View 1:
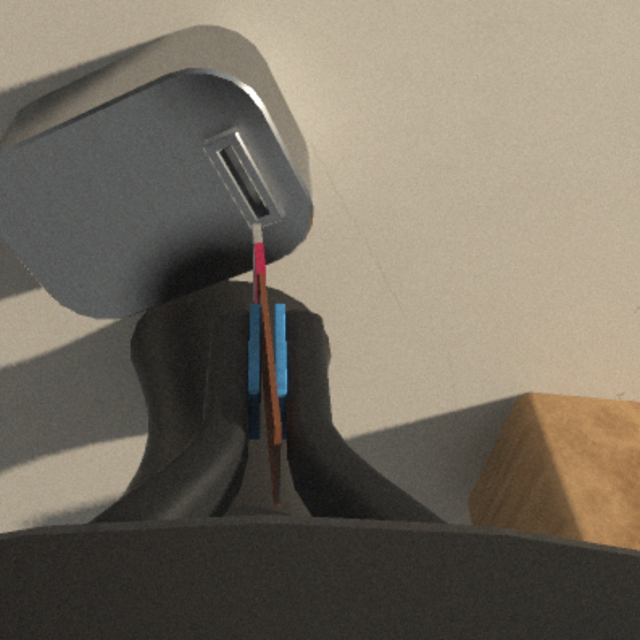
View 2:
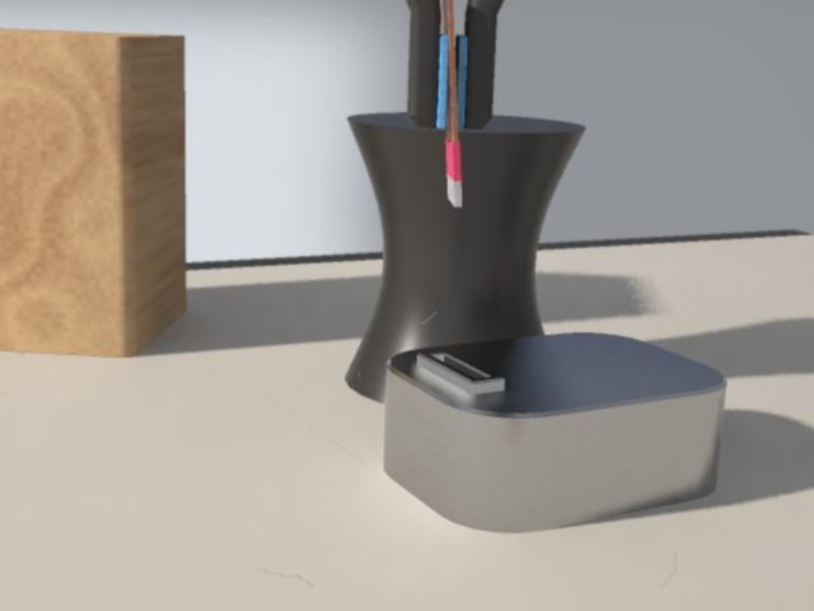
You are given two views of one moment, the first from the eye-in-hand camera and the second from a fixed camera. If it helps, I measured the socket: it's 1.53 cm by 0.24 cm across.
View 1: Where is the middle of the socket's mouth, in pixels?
[244, 184]

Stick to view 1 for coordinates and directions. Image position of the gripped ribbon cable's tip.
[256, 264]

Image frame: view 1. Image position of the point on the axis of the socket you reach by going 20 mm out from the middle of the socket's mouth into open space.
[240, 253]

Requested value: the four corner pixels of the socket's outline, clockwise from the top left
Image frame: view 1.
[218, 152], [231, 147], [269, 215], [257, 219]

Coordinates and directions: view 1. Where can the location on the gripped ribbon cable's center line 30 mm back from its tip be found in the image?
[275, 446]

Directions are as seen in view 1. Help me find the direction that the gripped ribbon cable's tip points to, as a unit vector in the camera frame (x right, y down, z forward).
[-0.08, -0.63, 0.77]

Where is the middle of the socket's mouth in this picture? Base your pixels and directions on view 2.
[459, 365]

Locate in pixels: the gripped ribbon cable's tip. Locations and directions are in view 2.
[454, 202]

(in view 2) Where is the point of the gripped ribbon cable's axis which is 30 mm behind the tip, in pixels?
[447, 14]

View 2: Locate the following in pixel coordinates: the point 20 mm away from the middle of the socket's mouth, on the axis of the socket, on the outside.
[465, 252]

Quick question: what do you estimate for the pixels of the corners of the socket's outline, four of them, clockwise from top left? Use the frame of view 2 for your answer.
[432, 354], [444, 353], [488, 376], [476, 377]

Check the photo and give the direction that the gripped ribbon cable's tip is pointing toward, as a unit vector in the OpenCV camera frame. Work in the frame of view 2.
[0.04, 0.98, 0.19]

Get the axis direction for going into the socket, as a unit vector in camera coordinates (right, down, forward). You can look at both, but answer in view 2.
[-0.04, 0.97, 0.23]

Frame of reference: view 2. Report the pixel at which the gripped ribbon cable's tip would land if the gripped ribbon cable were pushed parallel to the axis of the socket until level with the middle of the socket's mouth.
[446, 373]

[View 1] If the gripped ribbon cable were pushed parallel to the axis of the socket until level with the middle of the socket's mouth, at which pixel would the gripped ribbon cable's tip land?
[259, 158]

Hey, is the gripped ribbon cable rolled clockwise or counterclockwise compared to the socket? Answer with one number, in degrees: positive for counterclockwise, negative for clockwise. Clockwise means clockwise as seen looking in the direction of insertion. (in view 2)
-25

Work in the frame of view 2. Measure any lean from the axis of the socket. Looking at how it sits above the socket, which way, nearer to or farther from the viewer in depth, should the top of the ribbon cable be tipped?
Toward the viewer

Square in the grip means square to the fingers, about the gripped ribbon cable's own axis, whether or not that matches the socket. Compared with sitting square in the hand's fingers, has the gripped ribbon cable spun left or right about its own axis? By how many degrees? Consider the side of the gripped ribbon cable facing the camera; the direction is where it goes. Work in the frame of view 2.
0°

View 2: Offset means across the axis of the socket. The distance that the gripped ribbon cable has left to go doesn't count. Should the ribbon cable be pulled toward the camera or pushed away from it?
pushed

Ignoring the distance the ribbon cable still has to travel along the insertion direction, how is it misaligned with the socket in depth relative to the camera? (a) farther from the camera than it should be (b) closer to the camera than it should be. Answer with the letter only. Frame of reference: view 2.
b

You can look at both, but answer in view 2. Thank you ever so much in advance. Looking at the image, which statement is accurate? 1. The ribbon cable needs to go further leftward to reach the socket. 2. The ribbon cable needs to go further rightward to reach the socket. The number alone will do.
2

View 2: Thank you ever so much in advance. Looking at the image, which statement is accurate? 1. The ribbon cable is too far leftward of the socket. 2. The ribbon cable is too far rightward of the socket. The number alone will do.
1
